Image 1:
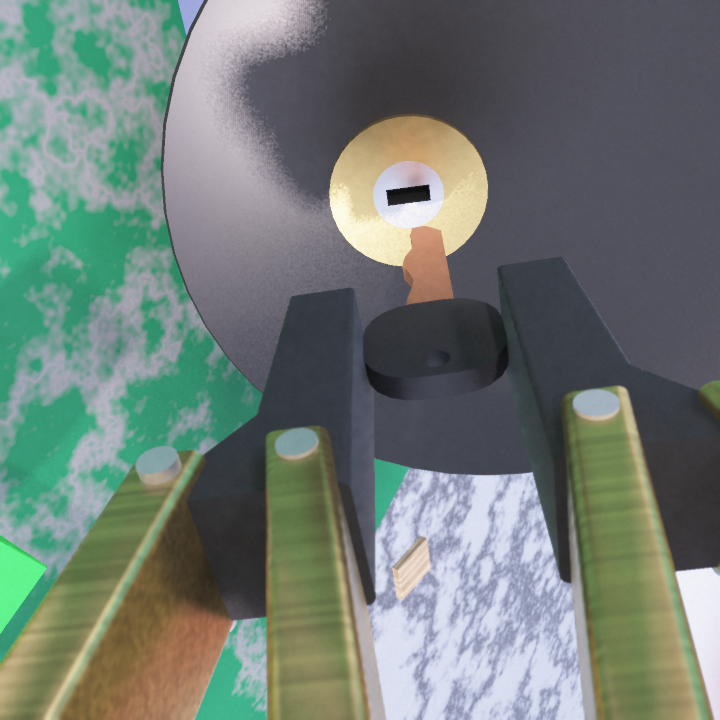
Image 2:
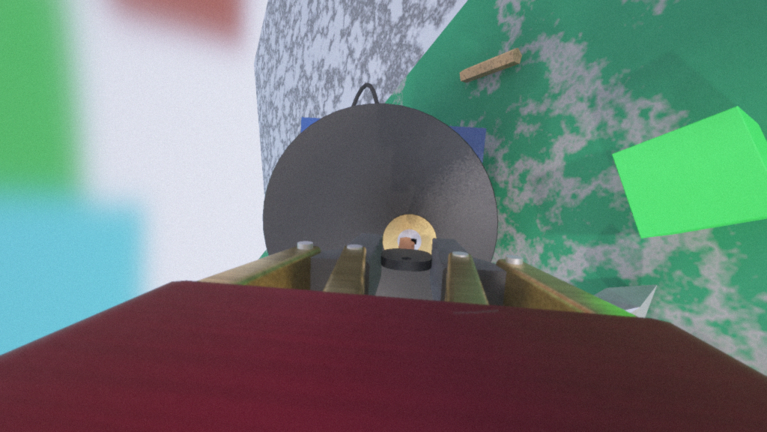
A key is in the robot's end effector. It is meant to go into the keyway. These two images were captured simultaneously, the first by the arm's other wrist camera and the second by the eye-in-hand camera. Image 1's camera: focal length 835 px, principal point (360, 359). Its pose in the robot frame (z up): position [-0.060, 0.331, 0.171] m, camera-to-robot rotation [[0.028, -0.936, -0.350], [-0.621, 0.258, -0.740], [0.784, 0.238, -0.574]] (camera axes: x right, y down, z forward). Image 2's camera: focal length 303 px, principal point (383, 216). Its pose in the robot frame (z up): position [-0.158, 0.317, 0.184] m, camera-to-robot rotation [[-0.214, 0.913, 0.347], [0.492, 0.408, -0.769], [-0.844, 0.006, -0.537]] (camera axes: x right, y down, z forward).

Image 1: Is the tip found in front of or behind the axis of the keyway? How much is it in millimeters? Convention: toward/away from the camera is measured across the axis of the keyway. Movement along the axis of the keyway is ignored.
Behind, 3.1 mm
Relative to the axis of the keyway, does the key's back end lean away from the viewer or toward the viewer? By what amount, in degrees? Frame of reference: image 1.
0°
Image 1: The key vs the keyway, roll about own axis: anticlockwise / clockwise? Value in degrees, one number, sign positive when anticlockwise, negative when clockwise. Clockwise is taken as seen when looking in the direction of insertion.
1
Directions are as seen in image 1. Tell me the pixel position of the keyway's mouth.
(408, 195)
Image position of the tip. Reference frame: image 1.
(419, 233)
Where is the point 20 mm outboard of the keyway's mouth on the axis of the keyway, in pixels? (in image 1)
(413, 237)
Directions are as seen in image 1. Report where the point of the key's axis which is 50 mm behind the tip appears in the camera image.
(439, 385)
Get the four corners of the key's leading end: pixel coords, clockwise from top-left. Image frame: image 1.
(412, 227), (425, 225), (426, 239), (414, 241)
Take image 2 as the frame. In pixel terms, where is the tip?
(407, 239)
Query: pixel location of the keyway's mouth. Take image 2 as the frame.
(409, 241)
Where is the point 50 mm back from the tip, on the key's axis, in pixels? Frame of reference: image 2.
(405, 265)
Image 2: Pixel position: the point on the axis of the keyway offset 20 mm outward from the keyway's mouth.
(409, 248)
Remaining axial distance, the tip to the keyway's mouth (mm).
11.8 mm
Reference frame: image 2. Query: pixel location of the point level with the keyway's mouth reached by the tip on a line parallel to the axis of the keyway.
(407, 235)
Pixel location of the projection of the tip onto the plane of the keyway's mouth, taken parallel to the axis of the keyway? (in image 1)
(416, 208)
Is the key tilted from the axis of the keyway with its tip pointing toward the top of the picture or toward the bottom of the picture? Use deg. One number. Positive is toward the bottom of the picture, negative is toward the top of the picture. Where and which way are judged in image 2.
0
